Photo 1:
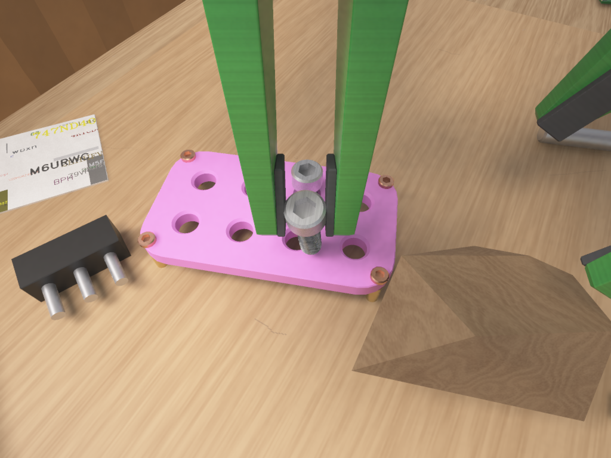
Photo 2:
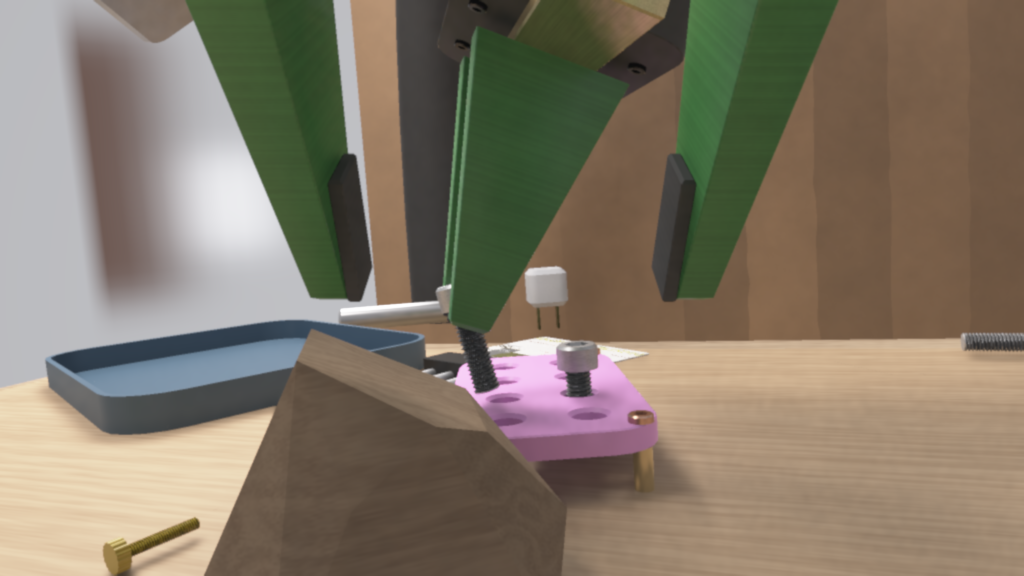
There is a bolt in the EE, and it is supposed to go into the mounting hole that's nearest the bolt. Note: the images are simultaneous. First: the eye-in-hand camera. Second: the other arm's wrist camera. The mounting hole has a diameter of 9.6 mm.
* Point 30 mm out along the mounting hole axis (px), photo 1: (295, 187)
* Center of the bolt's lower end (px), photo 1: (311, 245)
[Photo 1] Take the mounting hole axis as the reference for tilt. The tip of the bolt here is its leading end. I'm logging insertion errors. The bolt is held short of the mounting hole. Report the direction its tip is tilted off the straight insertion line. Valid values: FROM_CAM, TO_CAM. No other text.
FROM_CAM
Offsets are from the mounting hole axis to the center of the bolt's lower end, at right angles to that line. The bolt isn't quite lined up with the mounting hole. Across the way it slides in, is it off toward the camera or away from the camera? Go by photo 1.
toward
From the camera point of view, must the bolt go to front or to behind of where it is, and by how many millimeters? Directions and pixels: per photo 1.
To behind, 5.8 mm
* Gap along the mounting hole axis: 4.3 mm
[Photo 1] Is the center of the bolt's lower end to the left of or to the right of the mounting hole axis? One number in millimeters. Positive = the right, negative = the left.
5.3
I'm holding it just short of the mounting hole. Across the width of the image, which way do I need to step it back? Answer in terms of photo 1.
To the left.
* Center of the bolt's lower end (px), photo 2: (487, 389)
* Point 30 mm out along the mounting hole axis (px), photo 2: (497, 298)
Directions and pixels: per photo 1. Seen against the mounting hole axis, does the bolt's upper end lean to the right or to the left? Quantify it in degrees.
4 degrees left
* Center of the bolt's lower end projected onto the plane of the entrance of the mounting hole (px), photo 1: (310, 251)
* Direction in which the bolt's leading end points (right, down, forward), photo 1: [0.07, 0.37, 0.92]
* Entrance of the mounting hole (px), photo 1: (297, 238)
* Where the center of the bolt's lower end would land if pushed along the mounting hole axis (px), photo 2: (488, 404)
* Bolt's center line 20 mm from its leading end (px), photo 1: (307, 224)
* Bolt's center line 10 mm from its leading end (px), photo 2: (477, 357)
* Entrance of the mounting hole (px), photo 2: (504, 397)
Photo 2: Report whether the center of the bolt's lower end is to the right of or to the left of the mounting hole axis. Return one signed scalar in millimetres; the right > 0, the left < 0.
-4.9
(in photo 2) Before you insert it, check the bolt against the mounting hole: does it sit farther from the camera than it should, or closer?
Closer
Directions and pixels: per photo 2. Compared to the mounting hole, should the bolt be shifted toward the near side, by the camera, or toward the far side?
Toward the far side, 6.1 mm.
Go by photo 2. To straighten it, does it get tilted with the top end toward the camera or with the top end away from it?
Top toward
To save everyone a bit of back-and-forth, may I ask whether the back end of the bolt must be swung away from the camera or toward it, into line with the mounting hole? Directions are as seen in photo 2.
Toward
